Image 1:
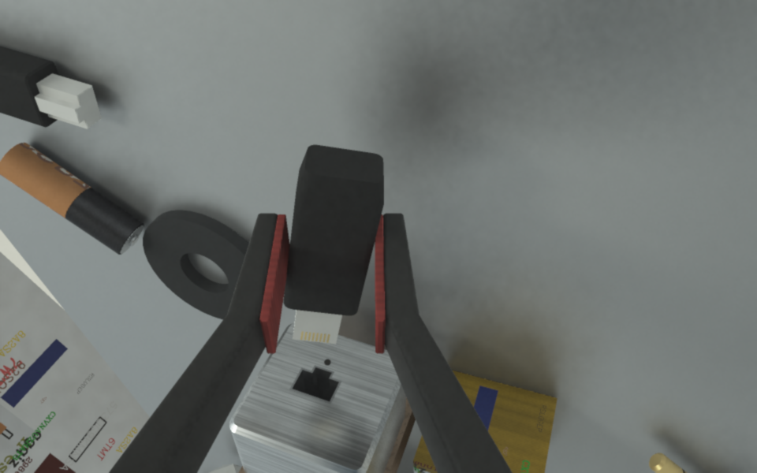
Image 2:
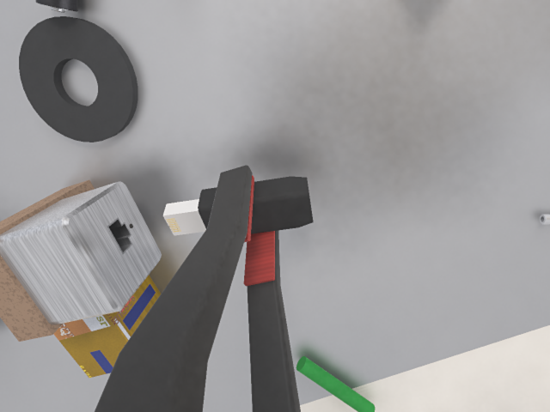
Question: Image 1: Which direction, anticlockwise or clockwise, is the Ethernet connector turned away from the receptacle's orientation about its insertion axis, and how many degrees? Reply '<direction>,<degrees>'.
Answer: anticlockwise,21
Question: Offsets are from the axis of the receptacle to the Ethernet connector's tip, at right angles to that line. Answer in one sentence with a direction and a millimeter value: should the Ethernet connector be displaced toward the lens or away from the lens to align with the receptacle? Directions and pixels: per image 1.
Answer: It should be displaced 2.4 mm toward the lens.
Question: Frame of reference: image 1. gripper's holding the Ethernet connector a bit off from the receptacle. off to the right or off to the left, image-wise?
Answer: to the right
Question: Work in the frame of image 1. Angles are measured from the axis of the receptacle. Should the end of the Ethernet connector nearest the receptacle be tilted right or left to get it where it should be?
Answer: right
